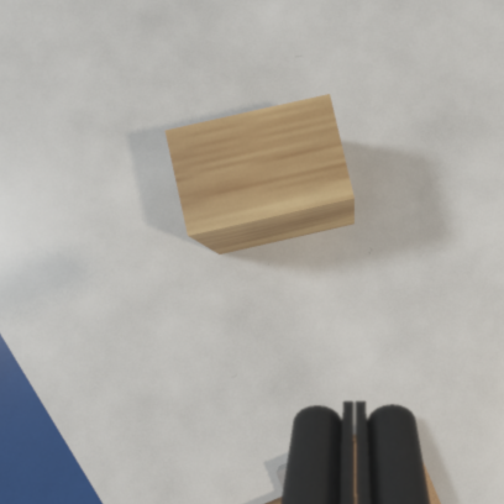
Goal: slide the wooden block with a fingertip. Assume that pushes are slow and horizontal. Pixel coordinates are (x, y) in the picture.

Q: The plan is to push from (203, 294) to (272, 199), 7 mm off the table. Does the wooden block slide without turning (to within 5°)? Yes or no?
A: No
